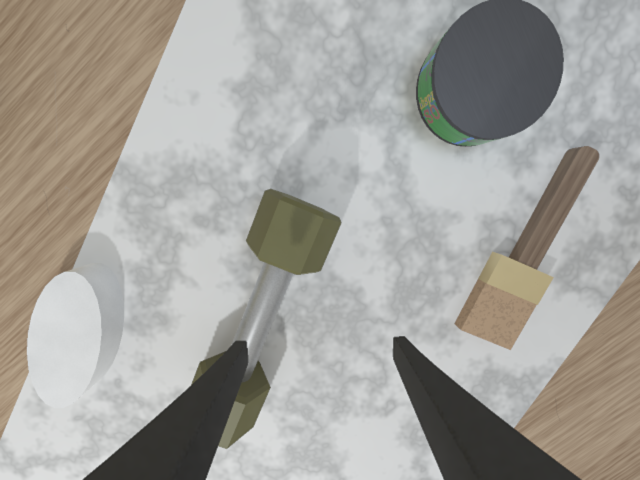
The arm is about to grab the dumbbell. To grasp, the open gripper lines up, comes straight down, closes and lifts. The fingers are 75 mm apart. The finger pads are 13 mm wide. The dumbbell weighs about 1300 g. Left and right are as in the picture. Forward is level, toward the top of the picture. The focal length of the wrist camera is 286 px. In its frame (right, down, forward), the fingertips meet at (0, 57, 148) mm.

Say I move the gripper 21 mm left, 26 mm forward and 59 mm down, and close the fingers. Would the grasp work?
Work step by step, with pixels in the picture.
Open fingertips: (236, 270) and (343, 267)
Their height above the table: 41 mm
Way in: clear.
The fingers overlap it by 12 mm from their tips.
They meet a corner or a slope.
That's too steep for friction to hold.
Answer: No

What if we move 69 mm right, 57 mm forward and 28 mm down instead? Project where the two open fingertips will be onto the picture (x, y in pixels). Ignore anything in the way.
(373, 234) and (501, 231)

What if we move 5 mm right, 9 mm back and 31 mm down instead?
(267, 336) and (387, 333)
